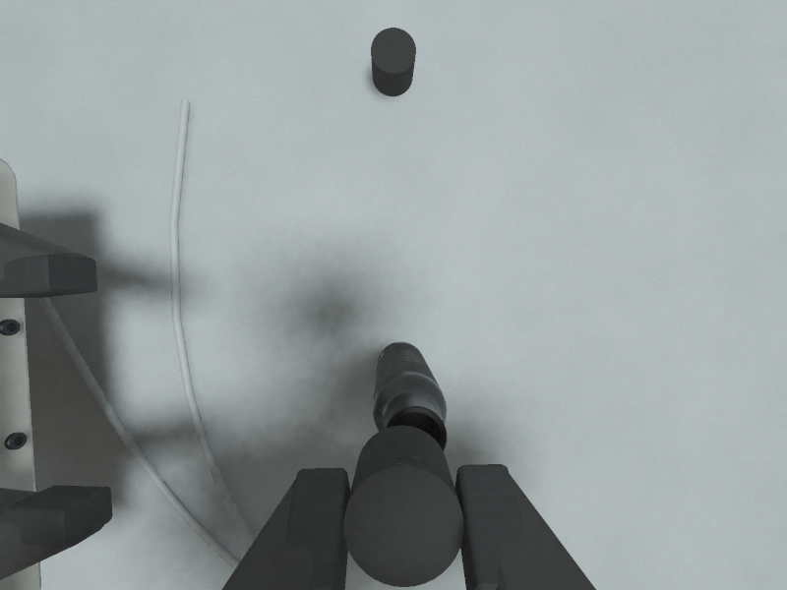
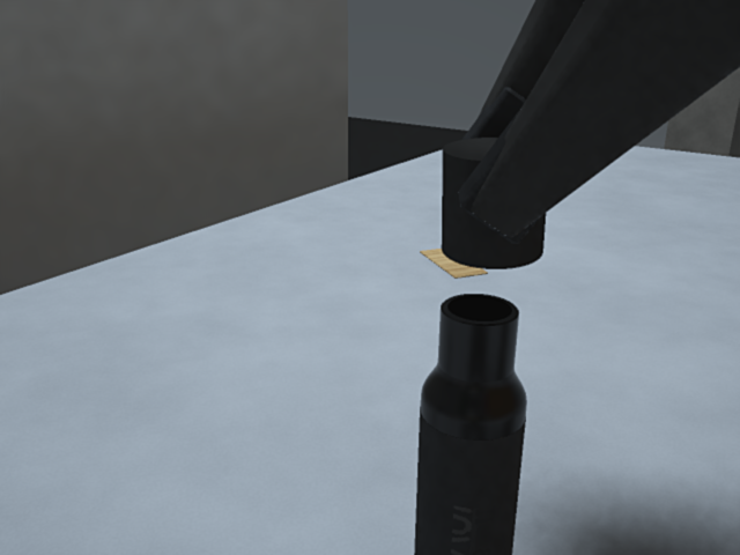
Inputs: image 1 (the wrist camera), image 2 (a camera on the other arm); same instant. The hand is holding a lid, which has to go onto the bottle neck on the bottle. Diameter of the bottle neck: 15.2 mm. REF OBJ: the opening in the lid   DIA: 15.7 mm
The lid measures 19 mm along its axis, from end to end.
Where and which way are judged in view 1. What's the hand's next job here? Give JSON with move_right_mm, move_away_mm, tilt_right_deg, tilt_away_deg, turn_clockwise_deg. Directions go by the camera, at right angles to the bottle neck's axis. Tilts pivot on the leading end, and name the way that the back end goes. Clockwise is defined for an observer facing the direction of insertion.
{"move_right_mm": 3.8, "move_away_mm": -0.6, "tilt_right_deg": 2, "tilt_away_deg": 2, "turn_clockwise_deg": 0}
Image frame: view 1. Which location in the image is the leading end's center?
[402, 470]
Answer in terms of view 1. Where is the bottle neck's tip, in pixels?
[415, 438]
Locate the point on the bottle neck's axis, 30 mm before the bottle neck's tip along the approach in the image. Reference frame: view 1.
[430, 515]
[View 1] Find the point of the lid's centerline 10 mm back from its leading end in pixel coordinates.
[402, 496]
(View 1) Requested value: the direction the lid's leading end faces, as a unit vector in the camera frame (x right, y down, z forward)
[0.01, 0.01, 1.00]
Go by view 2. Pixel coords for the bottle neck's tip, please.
[479, 307]
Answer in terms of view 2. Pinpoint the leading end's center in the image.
[491, 250]
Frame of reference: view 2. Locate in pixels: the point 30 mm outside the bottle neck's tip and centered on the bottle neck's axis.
[490, 153]
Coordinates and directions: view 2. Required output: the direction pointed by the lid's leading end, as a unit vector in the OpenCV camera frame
[0.02, 0.92, 0.38]
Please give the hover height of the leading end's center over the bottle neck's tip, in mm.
13
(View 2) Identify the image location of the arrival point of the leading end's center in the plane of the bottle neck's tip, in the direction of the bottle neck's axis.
[486, 316]
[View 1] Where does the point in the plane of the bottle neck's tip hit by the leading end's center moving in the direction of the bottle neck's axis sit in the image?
[399, 443]
